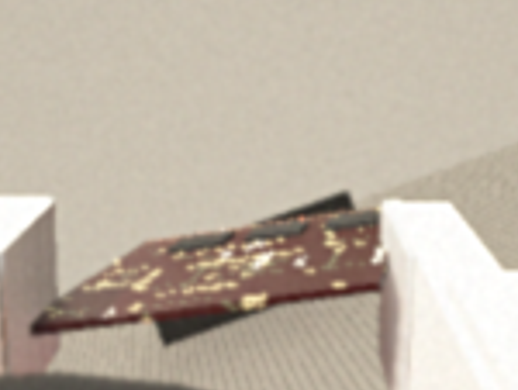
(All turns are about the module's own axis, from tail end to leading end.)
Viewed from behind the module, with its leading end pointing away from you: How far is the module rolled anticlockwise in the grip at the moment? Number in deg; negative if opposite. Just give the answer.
+10
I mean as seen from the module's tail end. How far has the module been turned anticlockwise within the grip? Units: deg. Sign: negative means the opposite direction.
+10
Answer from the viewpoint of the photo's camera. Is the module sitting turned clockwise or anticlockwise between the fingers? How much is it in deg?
10° anticlockwise
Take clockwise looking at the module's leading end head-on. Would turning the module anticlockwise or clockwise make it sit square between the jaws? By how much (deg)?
10° anticlockwise
